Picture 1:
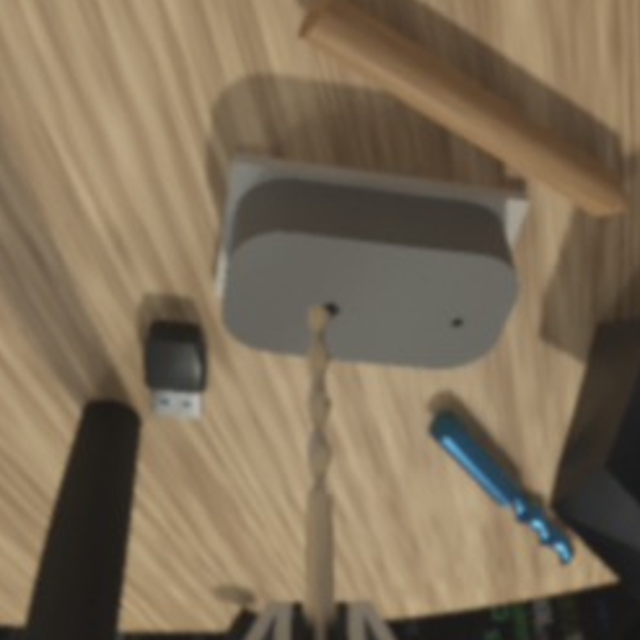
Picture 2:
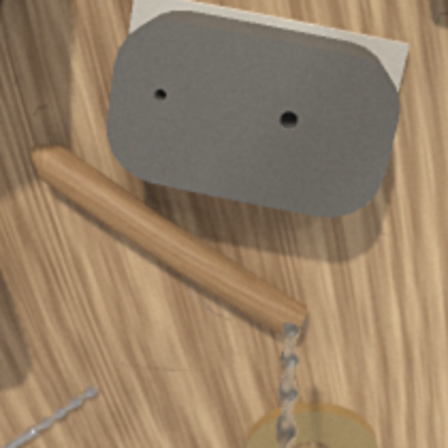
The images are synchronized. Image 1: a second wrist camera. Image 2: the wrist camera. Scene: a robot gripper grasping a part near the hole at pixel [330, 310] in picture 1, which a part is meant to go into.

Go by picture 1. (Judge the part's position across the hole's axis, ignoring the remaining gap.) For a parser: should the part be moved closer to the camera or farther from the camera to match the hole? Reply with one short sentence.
It should be moved farther from the camera.

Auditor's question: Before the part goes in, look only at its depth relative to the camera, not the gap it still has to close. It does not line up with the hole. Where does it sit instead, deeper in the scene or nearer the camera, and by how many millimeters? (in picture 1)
Nearer the camera, 27.9 mm

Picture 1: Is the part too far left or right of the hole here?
left

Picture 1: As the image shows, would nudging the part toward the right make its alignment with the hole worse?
No

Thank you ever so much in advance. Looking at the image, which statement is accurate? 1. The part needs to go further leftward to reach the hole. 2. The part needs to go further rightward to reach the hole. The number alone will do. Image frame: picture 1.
2
